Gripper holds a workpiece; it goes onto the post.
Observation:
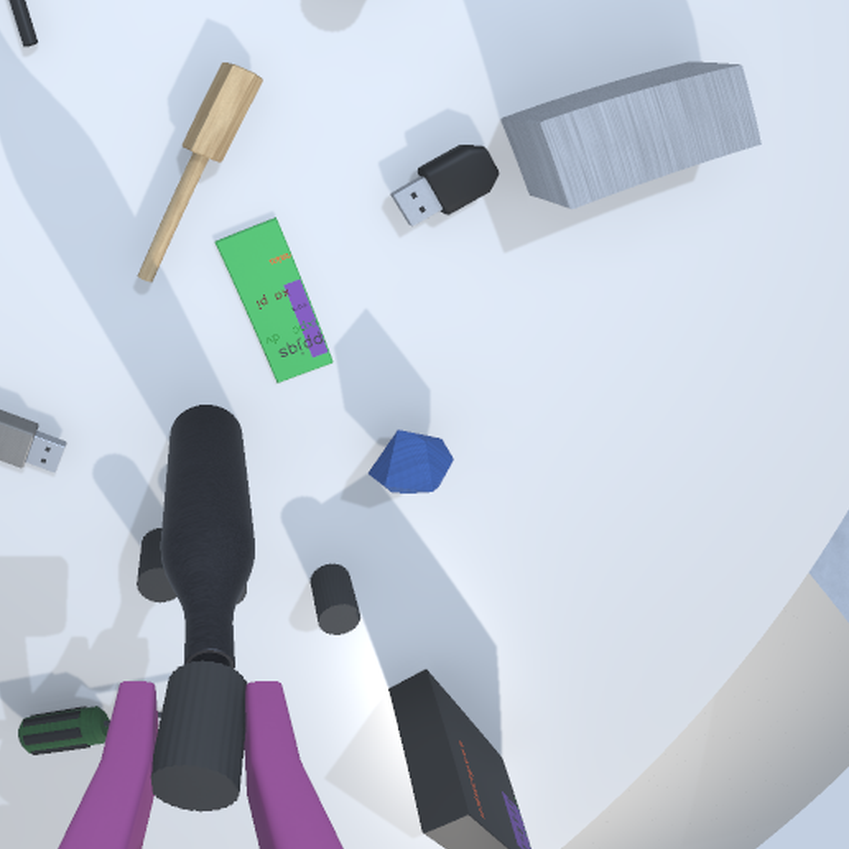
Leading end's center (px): (208, 688)
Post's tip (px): (209, 666)
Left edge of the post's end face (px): (184, 667)
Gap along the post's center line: 8.7 mm
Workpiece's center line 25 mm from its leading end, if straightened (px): (209, 788)
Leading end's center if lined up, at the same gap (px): (210, 696)
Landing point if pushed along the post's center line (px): (208, 658)

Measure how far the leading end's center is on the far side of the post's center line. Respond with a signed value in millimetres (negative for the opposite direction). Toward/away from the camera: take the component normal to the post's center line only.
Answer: -2.9

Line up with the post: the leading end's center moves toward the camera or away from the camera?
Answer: Away

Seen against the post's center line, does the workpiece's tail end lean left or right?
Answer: Left

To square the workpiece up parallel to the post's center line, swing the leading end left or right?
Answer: Left

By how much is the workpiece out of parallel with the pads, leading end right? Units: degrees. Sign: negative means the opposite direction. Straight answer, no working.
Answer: 7

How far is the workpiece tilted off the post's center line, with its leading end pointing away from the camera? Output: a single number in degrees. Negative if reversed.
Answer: 0
